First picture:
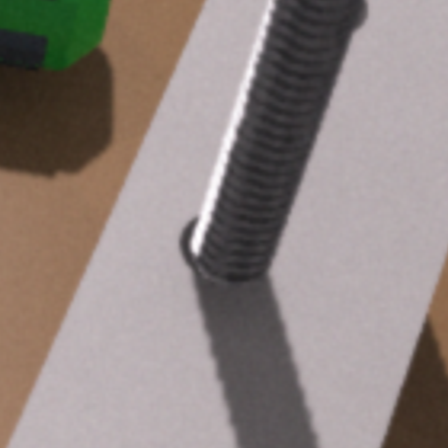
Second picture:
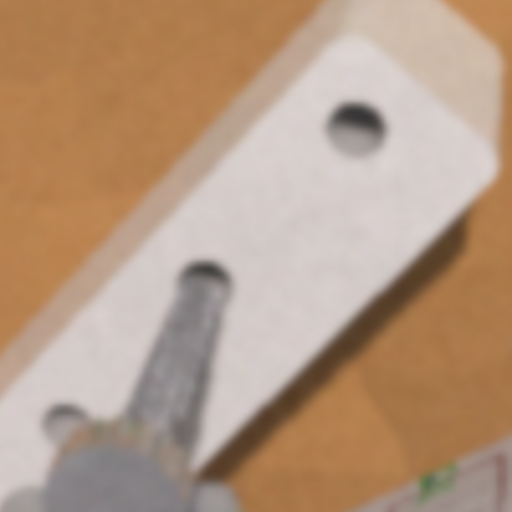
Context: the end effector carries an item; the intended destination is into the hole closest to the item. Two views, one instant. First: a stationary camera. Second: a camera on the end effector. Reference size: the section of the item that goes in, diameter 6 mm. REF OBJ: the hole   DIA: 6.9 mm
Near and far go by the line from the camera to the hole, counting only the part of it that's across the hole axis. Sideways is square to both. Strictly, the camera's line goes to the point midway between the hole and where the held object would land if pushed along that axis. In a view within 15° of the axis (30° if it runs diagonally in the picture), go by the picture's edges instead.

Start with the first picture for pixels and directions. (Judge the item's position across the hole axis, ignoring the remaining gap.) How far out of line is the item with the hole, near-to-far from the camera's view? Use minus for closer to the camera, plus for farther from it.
-1.6 mm

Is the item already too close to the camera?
Yes

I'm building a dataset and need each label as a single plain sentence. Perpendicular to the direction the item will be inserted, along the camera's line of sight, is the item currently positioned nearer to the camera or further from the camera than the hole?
It is positioned nearer to the camera.
